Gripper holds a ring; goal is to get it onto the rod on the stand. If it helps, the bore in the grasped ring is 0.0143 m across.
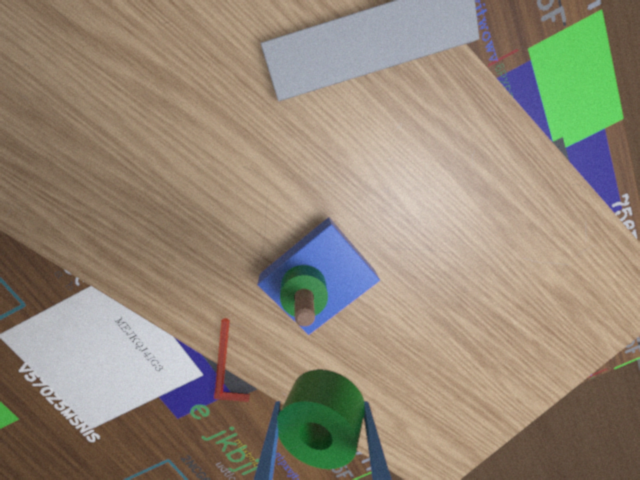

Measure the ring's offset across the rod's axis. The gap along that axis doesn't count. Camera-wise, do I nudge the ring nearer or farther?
nearer
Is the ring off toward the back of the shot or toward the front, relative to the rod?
Toward the back
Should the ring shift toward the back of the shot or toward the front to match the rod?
Toward the front
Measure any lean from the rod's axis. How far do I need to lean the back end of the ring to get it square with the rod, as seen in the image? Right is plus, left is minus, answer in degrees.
19°
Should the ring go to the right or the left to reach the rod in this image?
The left
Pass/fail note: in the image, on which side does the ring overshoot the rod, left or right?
Right
